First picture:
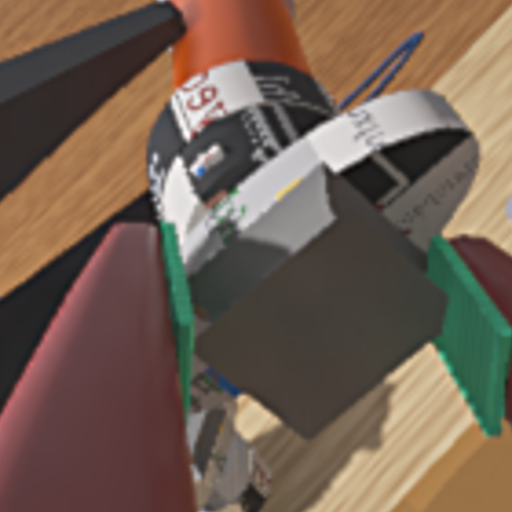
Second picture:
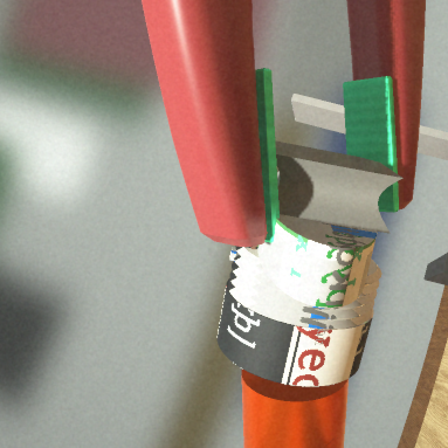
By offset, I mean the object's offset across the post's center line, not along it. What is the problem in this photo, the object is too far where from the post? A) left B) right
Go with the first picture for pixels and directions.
A
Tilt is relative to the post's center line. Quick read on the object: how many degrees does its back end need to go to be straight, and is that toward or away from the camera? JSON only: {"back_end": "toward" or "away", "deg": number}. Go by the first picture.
{"back_end": "toward", "deg": 7.6}
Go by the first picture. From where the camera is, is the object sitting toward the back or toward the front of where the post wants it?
front
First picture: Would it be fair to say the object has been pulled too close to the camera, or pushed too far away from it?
pulled
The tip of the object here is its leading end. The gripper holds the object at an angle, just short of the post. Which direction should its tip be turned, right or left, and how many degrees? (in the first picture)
Right, 7.6 degrees
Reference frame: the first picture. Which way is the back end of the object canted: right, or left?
It's canted right.
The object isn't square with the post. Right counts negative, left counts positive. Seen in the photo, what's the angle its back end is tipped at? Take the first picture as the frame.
-7.6°
